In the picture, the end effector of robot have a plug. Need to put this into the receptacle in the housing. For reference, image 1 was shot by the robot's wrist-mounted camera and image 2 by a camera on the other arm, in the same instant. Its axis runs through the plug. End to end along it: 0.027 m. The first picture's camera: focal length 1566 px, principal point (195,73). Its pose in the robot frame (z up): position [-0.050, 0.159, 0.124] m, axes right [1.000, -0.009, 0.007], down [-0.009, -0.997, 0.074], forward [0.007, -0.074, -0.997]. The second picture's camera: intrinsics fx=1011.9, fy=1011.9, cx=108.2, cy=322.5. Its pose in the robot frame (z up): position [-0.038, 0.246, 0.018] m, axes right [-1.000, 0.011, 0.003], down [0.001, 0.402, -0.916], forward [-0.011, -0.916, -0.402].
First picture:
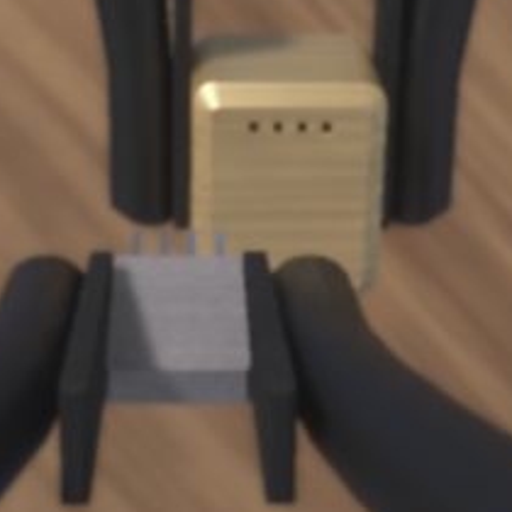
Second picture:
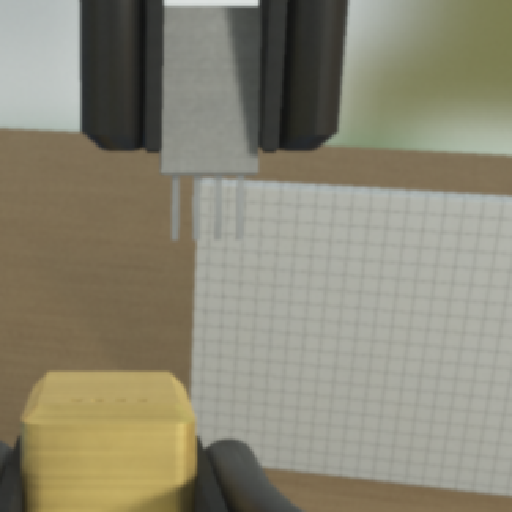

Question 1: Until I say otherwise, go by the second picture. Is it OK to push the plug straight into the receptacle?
No. Move the plug 11.4 mm to the left and 3.5 mm toward the viewer. Then guide it straight in.
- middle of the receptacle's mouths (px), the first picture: (290,128)
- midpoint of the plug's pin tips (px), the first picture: (178,234)
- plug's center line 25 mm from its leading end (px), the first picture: (178,376)
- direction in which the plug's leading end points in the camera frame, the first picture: [-0.01, -0.35, 0.94]
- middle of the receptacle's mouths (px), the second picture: (108,399)
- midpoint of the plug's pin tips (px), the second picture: (207,240)
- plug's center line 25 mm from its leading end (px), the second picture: (209,22)
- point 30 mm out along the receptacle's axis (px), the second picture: (108,140)
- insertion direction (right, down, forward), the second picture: [0.00, 0.99, 0.13]
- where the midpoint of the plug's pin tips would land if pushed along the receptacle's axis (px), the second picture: (205,394)
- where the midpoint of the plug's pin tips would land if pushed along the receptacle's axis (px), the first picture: (178,154)
